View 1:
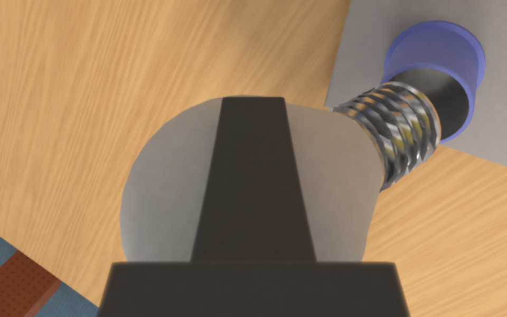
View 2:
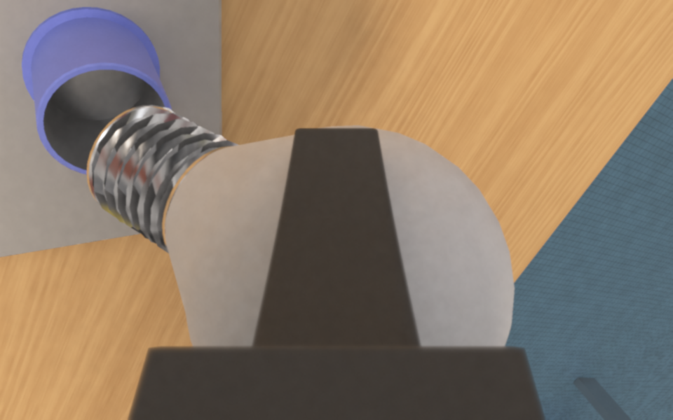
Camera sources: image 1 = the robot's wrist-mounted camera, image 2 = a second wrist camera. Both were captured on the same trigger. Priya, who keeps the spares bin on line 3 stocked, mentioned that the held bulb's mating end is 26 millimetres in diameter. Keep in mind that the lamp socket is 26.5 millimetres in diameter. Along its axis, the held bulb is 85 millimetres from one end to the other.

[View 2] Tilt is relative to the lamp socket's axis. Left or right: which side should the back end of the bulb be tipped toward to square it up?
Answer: Left
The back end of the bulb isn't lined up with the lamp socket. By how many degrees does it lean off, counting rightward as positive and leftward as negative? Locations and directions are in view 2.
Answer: +27°
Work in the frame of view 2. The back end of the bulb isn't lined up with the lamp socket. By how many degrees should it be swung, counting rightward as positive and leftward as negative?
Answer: -27°
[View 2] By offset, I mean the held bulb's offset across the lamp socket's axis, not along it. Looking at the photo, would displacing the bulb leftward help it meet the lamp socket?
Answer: Yes
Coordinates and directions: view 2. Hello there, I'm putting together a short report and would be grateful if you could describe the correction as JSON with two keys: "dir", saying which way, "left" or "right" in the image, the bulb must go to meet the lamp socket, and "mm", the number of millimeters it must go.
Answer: {"dir": "left", "mm": 4.0}
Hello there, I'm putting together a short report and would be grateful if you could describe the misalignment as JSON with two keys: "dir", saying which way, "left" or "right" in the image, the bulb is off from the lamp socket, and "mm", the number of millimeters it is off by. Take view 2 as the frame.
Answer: {"dir": "right", "mm": 4.0}
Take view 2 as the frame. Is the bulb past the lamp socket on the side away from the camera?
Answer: Yes
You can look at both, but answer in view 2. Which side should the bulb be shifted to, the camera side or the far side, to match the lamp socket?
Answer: The camera side, 2.2 mm.
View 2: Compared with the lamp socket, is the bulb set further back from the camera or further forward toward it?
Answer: Further back
